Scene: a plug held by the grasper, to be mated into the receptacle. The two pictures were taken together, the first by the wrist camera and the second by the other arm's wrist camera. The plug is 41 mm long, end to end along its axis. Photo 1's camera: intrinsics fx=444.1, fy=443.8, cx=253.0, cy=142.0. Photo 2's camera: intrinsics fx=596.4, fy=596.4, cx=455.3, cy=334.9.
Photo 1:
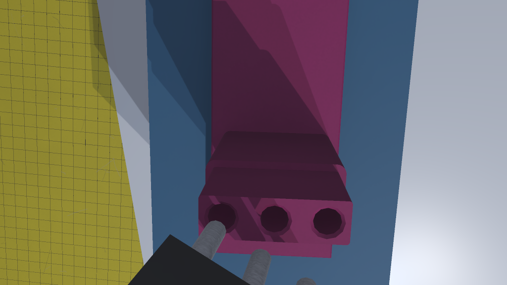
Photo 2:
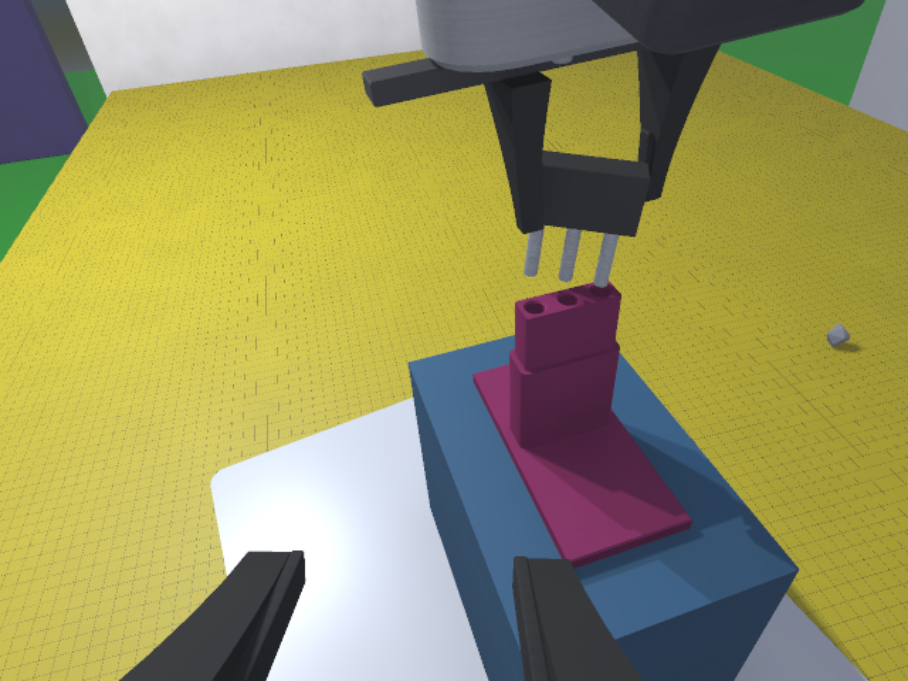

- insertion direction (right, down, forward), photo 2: [0.06, 0.77, 0.64]
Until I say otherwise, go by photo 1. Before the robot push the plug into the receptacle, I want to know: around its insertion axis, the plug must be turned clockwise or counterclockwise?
Counterclockwise
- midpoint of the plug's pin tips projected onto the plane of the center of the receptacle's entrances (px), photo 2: (564, 283)
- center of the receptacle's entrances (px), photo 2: (568, 298)
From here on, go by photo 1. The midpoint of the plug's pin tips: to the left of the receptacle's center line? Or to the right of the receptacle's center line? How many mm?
3 mm left
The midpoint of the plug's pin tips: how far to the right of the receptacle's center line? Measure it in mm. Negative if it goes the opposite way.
-3
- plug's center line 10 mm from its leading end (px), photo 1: (253, 281)
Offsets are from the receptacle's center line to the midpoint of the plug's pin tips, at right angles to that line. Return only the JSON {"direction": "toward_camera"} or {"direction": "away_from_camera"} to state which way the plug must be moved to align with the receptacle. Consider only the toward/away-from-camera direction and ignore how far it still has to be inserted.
{"direction": "toward_camera"}
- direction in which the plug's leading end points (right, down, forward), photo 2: [-0.05, 0.79, 0.61]
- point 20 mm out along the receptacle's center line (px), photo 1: (273, 263)
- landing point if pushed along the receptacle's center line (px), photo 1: (261, 254)
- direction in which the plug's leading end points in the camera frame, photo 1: [0.17, -0.22, 0.96]
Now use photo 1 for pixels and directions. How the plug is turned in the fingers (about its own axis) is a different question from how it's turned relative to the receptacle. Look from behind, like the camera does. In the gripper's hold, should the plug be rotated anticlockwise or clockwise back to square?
It should be rotated anticlockwise by 29 degrees.
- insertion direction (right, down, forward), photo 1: [0.05, -0.23, 0.97]
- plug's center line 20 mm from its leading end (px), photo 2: (575, 225)
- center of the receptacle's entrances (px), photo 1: (274, 220)
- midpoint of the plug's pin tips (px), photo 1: (260, 258)
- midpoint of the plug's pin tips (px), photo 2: (565, 278)
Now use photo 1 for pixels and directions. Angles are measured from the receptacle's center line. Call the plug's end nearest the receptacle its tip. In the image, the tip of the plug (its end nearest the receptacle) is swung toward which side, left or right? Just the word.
right
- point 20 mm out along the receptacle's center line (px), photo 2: (572, 247)
